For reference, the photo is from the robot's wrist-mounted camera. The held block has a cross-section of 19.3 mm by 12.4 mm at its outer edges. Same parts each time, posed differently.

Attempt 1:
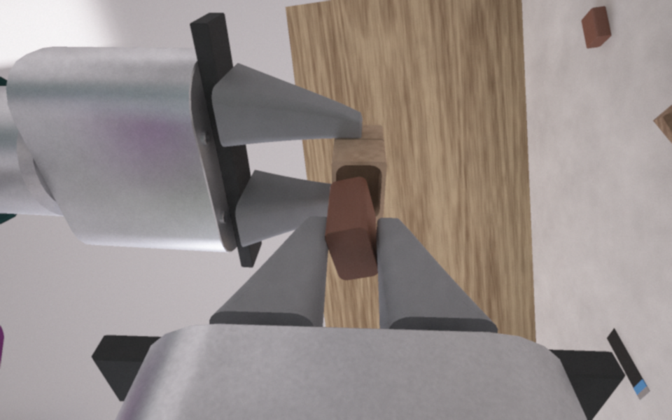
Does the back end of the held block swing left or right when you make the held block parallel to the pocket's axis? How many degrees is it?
0°
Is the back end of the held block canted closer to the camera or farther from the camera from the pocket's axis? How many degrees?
0°
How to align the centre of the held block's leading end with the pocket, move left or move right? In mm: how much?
1.7 mm right
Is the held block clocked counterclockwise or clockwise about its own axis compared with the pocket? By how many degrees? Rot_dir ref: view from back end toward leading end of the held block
14° counterclockwise
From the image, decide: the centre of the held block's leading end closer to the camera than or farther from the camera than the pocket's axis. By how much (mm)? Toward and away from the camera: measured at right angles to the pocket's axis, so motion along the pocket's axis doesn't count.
1.2 mm farther
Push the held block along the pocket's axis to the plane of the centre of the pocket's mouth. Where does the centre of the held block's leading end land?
(353, 196)
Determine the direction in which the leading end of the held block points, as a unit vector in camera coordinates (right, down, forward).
[0.05, -0.59, 0.80]

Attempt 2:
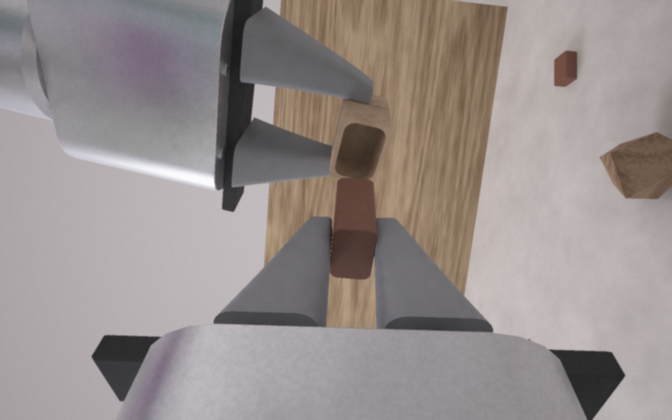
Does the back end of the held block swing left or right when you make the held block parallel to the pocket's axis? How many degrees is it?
0°
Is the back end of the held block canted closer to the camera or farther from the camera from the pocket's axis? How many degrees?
0°
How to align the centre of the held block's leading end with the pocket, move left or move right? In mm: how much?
2.1 mm right
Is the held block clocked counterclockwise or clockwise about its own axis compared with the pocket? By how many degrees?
9° counterclockwise
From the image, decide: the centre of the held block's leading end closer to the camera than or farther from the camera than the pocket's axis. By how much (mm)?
7.7 mm farther
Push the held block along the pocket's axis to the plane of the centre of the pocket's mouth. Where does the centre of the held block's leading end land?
(354, 170)
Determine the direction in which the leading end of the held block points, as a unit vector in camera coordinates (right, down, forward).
[0.05, -0.59, 0.80]

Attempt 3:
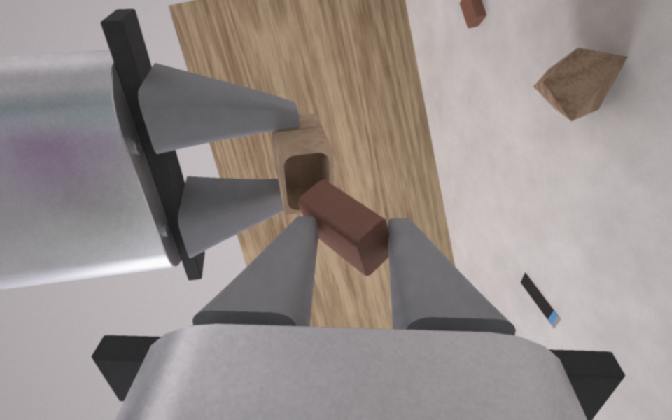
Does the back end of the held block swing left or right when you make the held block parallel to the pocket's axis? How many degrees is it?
28° left
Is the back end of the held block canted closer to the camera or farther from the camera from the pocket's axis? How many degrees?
8° farther
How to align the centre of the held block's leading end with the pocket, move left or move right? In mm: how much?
0.7 mm left
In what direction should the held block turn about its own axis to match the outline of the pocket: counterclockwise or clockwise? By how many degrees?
17° clockwise
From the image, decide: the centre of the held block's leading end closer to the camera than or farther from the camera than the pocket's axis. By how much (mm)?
3.9 mm farther
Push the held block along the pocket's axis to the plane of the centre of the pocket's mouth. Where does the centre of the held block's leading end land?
(312, 190)
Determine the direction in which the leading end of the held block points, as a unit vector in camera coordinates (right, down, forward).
[-0.66, -0.47, 0.59]

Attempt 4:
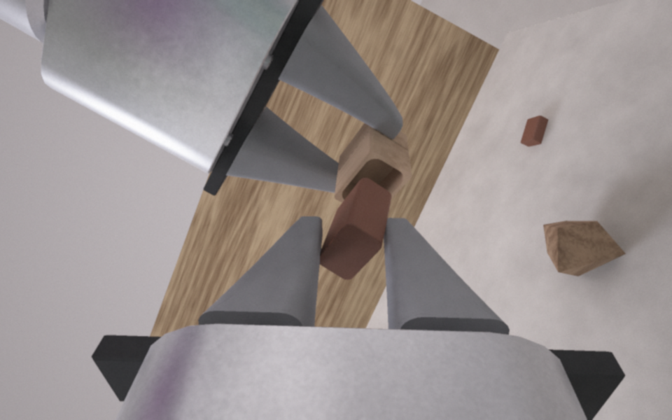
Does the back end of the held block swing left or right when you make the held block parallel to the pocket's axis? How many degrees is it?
8° right
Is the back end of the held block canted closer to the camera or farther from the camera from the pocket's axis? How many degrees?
6° closer
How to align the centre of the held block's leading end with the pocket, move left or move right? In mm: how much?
2.9 mm right
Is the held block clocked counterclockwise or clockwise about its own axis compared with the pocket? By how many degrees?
2° counterclockwise
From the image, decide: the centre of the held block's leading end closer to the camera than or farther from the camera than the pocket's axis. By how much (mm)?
1.6 mm closer
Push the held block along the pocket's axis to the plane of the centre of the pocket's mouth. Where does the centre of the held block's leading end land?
(364, 183)
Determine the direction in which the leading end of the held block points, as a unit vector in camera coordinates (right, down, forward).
[0.22, -0.54, 0.81]

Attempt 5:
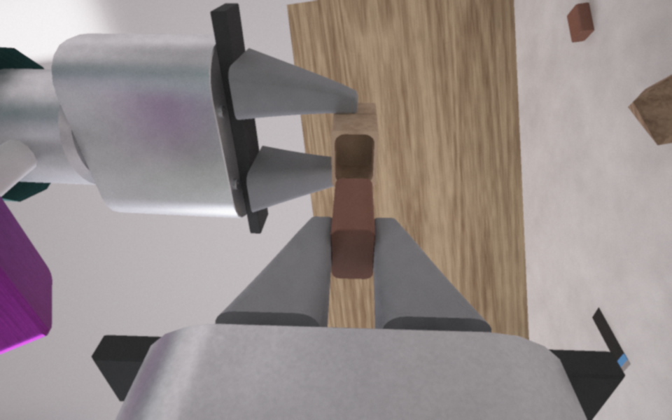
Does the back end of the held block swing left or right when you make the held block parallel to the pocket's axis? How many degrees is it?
0°
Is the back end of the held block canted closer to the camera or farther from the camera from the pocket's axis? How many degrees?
0°
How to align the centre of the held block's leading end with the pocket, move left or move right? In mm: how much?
0.0 mm
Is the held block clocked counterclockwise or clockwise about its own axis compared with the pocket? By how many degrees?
0°
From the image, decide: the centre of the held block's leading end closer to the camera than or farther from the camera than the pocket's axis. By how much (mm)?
0.0 mm
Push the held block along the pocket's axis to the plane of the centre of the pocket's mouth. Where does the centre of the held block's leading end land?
(354, 160)
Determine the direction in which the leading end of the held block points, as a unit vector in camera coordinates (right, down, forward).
[0.05, -0.59, 0.80]

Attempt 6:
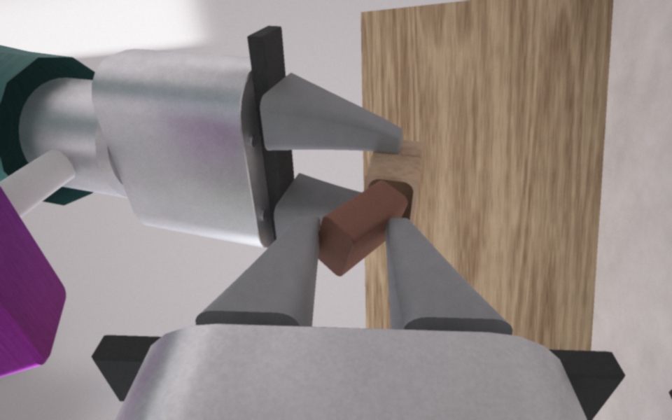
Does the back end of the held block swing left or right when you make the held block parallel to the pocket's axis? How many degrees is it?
29° right
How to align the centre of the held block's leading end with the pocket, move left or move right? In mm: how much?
0.8 mm right
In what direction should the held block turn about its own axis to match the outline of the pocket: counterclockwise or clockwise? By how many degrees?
16° counterclockwise
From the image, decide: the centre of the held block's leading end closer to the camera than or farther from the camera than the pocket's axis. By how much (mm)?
4.3 mm closer
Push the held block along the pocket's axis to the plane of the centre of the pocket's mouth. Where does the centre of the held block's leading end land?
(388, 197)
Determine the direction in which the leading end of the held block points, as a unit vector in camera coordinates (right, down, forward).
[0.67, -0.43, 0.61]

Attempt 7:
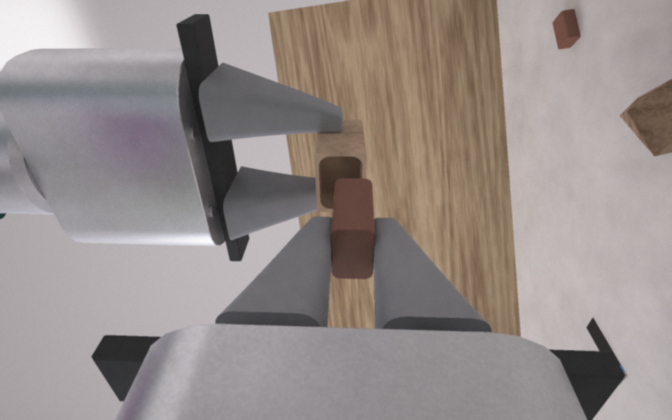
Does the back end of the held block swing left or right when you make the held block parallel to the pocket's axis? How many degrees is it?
2° right
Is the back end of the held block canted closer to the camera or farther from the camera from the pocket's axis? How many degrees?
1° farther
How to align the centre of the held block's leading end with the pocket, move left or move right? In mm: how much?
4.3 mm left
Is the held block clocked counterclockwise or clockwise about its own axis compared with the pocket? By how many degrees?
0°
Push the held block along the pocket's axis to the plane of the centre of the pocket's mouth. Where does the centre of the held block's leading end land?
(352, 183)
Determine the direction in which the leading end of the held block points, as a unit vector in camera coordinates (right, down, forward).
[0.05, -0.59, 0.80]

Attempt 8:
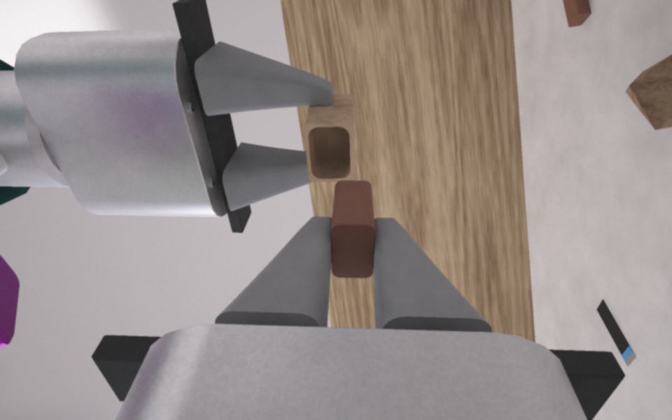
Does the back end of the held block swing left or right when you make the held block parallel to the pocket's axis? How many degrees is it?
0°
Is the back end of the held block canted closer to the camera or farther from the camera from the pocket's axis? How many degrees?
6° closer
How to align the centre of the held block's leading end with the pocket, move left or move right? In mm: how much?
9.6 mm left
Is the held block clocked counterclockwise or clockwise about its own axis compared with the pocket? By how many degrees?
2° clockwise
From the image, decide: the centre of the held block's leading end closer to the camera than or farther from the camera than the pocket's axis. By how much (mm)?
5.5 mm farther
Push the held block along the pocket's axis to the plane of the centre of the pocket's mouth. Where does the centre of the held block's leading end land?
(353, 167)
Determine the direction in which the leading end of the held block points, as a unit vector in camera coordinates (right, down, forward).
[0.04, -0.52, 0.85]
